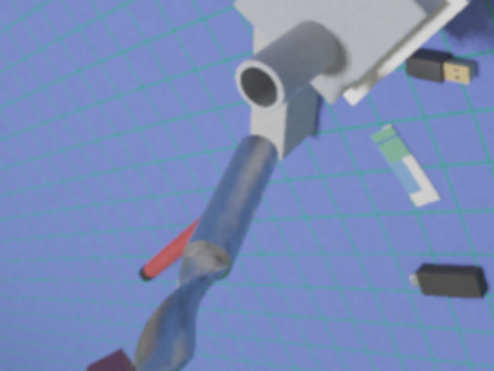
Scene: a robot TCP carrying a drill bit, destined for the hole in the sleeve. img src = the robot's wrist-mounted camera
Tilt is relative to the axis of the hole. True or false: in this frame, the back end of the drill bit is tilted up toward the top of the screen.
False

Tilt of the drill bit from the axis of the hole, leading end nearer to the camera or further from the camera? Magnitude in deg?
18° further

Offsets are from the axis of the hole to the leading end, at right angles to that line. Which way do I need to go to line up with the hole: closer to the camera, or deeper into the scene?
Closer to the camera.

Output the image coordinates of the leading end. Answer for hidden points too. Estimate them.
(258, 150)

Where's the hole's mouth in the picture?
(258, 87)

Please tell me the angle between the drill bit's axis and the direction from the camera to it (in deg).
34

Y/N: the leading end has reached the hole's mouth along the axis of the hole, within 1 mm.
no

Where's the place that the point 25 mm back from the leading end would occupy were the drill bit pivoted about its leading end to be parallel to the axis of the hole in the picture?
(208, 195)

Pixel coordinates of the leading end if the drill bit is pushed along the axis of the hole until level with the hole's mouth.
(281, 130)

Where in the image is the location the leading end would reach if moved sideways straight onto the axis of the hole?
(234, 106)
